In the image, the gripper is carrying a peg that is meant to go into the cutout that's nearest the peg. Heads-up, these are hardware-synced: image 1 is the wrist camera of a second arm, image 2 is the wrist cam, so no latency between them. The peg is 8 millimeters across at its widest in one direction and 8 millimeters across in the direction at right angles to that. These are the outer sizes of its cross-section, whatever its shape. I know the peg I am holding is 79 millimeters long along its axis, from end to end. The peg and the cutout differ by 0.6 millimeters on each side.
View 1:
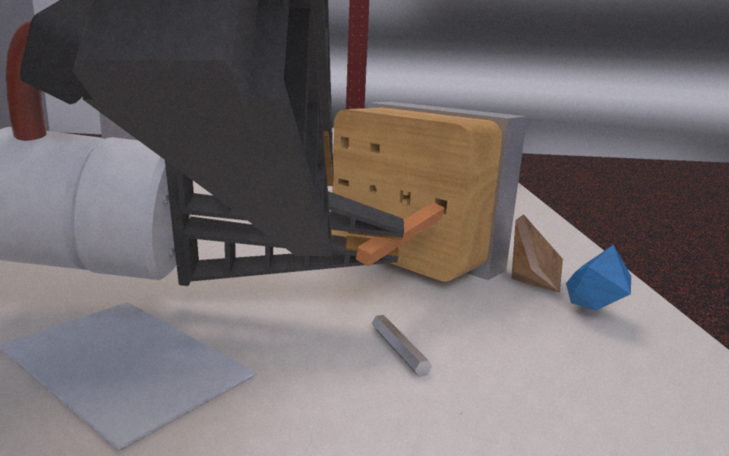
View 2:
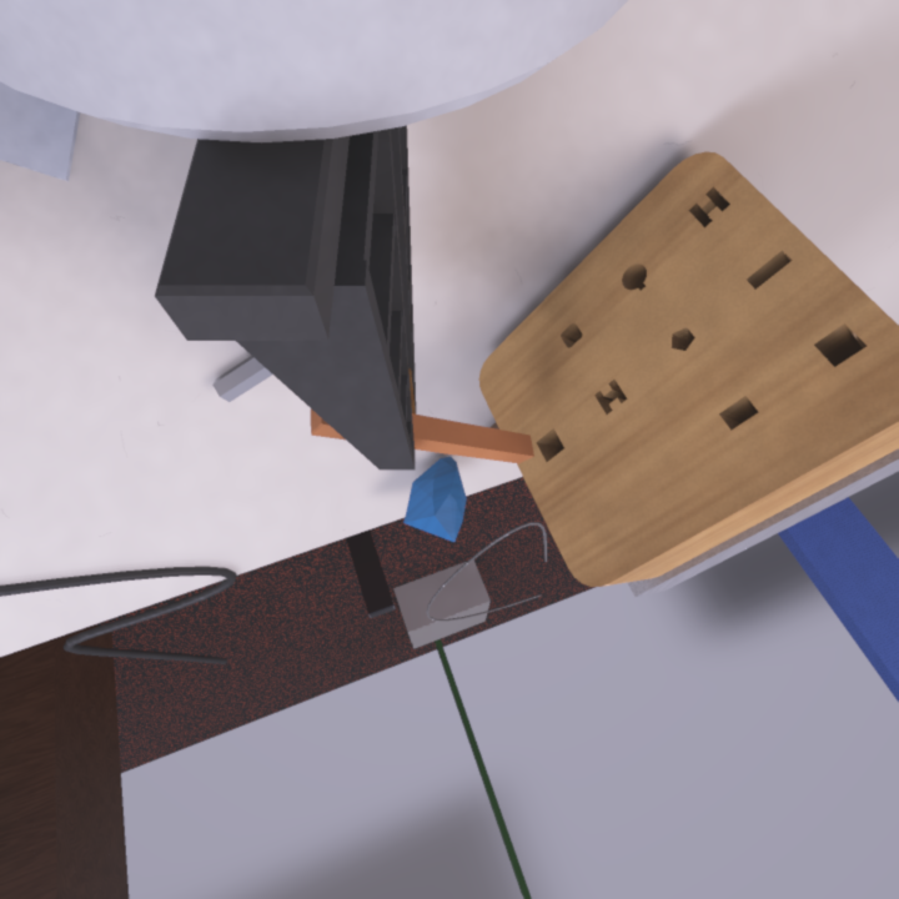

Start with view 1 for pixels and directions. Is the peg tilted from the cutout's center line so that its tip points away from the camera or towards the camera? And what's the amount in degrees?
3° away
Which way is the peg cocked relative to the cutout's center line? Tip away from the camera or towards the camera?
Away
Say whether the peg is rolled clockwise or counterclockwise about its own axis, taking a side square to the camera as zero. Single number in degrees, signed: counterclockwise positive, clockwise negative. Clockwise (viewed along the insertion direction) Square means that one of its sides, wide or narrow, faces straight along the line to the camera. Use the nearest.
+35
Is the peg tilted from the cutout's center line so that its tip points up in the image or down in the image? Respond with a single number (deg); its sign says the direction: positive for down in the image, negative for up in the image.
-8
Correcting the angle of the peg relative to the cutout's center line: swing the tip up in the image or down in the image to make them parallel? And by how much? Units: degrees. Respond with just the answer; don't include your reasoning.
8° down
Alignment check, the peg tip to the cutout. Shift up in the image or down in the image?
Up
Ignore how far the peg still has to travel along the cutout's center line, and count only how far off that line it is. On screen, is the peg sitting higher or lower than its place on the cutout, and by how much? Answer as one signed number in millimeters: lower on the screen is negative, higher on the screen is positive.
-1.9 mm
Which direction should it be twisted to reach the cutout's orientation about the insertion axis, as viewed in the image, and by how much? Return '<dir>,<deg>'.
counterclockwise,16
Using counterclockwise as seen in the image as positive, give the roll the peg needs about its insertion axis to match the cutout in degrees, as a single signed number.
16
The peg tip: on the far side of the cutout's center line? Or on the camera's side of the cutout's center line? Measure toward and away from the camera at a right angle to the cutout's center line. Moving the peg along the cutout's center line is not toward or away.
Camera's side
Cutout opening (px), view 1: [440, 206]
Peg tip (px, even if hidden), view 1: [437, 210]
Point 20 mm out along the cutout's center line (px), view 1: [422, 211]
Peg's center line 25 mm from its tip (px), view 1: [417, 223]
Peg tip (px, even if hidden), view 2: [525, 449]
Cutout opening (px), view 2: [550, 445]
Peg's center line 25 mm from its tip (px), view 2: [470, 441]
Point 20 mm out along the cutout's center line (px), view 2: [516, 439]
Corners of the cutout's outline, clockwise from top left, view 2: [536, 442], [553, 428], [564, 448], [546, 462]
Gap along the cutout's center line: 9.8 mm
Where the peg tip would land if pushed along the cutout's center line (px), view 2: [541, 452]
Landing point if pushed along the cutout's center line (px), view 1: [446, 207]
